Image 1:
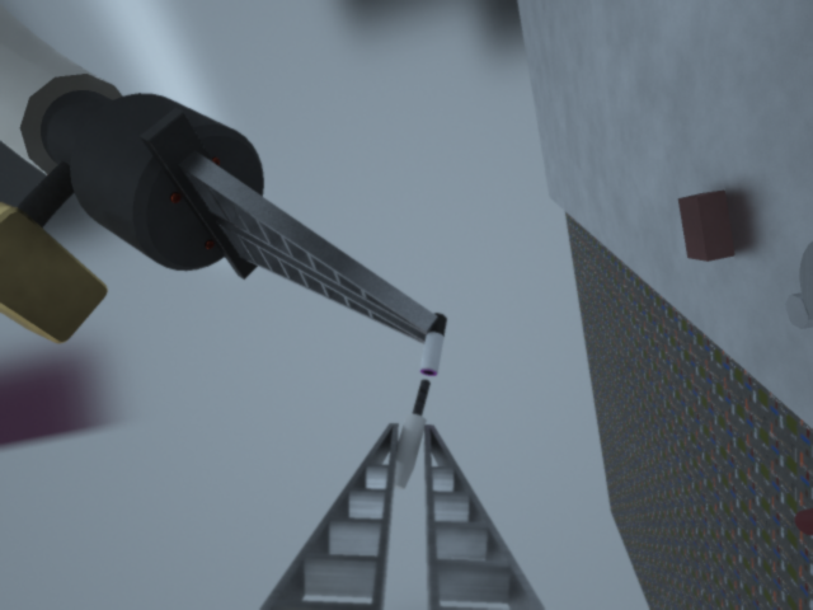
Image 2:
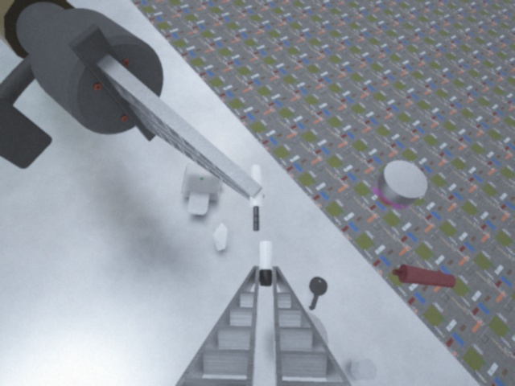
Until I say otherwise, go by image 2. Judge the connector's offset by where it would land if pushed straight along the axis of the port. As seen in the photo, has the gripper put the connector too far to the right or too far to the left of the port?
It has put it too far to the left.
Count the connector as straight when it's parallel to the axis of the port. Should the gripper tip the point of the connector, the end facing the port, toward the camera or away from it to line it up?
Toward the camera
